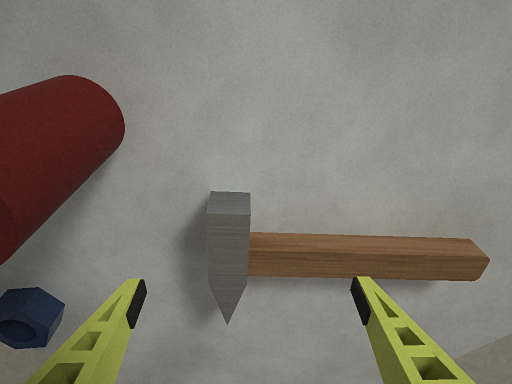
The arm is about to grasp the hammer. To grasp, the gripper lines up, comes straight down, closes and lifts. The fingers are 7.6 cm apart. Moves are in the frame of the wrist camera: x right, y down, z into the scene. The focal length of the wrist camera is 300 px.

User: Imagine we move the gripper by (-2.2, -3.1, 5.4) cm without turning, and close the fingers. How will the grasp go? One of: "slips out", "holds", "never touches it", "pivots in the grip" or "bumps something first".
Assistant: slips out
